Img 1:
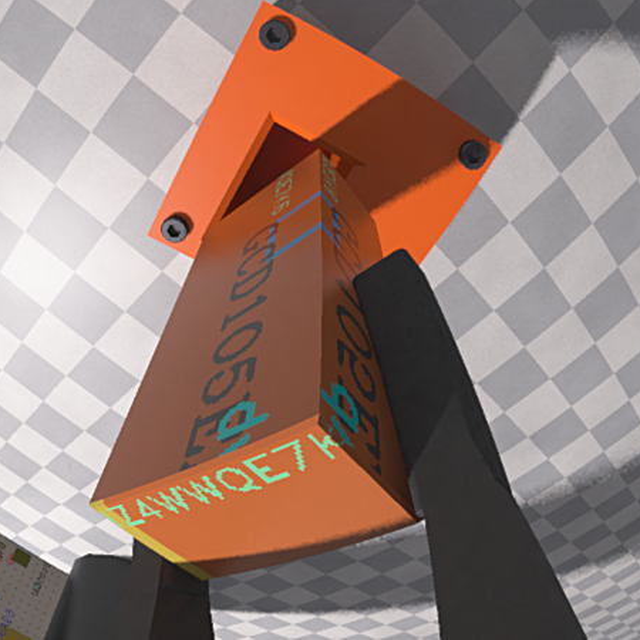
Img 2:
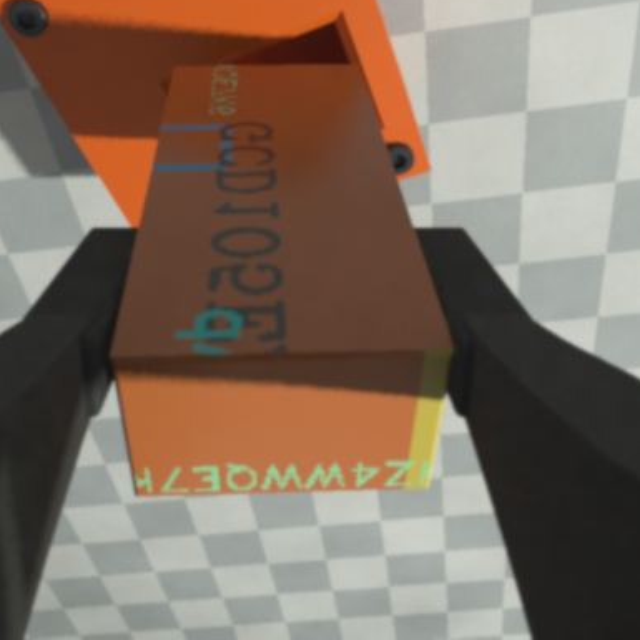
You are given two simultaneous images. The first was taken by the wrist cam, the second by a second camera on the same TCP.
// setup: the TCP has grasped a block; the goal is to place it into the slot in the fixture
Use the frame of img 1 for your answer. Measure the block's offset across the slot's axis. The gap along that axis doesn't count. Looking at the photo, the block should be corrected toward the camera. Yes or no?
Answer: Yes
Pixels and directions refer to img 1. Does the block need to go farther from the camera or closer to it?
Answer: Closer to the camera, by 1 mm.
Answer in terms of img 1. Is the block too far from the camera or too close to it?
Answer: Too far from the camera, by 1 mm.
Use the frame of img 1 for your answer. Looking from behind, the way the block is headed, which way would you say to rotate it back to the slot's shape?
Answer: Counterclockwise.
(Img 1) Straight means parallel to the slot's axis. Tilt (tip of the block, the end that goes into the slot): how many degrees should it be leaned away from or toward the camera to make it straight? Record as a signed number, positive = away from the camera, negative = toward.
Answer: 3°
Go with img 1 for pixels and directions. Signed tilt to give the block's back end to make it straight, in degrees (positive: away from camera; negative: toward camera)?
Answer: -3°
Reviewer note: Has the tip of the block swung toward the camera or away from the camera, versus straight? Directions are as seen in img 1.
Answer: The tip has swung 3° toward the camera.
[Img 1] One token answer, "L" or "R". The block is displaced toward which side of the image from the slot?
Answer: R
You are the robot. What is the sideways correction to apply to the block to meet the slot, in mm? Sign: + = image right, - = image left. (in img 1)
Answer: -2 mm
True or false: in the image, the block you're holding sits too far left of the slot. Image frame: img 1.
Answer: False
